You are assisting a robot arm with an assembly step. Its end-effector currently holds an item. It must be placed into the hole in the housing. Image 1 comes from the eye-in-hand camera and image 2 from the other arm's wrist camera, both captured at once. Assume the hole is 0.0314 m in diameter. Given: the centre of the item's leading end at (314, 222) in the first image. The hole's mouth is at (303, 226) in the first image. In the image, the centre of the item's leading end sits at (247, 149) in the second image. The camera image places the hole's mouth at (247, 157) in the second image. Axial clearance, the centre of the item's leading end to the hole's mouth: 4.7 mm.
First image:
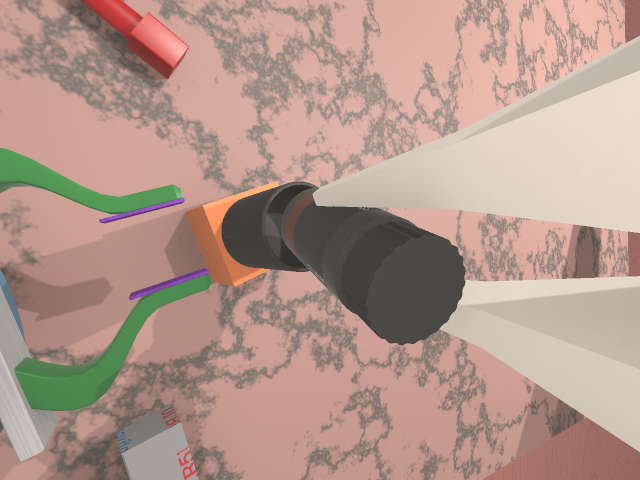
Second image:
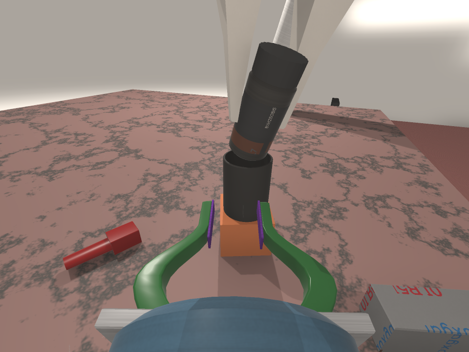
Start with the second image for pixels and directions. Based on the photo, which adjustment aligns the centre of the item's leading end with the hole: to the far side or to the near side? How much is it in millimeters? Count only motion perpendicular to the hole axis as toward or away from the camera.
near side, 2 mm

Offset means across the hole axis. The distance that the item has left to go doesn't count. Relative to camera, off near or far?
Far

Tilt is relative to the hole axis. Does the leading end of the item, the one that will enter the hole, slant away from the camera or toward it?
away

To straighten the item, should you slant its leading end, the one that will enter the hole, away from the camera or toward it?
toward

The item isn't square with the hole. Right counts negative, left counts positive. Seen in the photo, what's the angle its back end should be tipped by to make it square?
15°

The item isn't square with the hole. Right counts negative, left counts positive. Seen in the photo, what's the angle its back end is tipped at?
-15°
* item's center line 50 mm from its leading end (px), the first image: (389, 272)
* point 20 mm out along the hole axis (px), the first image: (335, 223)
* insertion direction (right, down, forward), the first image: [-0.57, 0.02, 0.82]
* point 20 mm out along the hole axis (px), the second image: (249, 128)
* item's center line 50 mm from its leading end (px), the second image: (275, 75)
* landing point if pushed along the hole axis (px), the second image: (247, 155)
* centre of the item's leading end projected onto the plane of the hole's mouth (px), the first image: (307, 223)

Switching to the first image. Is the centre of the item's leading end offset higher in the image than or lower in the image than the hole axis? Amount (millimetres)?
higher, 1 mm

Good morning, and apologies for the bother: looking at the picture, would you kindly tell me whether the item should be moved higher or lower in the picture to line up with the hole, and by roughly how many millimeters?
Lower, by 1 mm
